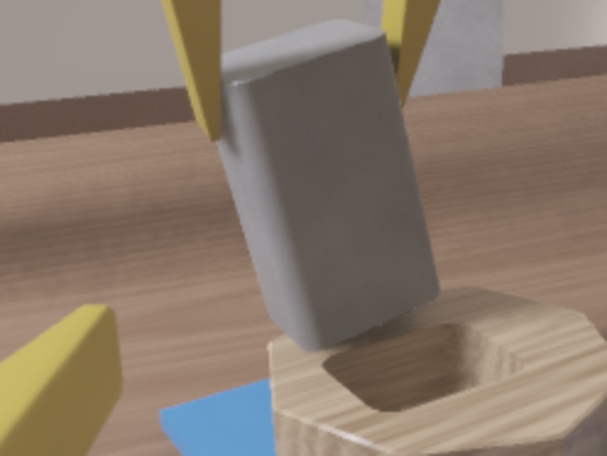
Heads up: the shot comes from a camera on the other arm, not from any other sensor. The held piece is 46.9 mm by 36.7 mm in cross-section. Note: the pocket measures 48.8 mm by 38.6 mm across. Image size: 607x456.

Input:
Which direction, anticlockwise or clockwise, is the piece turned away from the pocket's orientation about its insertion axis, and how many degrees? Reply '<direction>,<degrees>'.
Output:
clockwise,4
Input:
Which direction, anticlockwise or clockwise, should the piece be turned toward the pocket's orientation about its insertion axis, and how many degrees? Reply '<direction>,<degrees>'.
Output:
anticlockwise,4
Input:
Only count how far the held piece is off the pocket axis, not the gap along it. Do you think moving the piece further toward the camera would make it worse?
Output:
No
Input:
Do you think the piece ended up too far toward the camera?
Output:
No
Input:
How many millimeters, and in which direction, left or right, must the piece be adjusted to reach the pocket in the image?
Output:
19.4 mm, right
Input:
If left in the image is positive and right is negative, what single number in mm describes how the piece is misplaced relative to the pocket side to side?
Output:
+19.4 mm
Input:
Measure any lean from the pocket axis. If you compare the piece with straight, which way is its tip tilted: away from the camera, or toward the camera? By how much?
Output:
Away from the camera, 5 degrees
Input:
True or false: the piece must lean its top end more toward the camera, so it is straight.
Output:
False
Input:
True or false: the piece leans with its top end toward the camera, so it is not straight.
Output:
True
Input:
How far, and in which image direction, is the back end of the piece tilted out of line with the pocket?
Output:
10° to the left
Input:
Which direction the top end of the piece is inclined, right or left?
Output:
It is inclined to the left.
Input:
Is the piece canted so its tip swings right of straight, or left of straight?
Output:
Right
